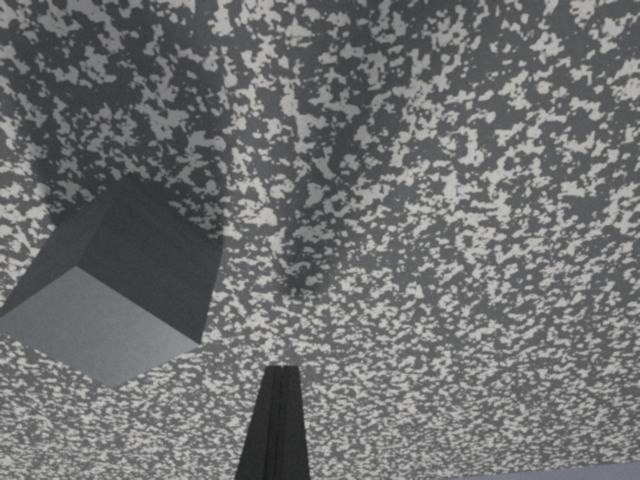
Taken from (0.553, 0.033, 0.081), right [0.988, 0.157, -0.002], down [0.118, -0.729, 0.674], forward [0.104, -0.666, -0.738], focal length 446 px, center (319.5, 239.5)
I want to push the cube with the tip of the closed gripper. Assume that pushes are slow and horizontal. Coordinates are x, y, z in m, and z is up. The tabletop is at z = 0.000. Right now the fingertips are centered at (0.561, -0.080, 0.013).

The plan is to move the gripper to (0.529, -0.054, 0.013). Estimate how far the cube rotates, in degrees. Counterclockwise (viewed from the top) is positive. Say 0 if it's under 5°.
0
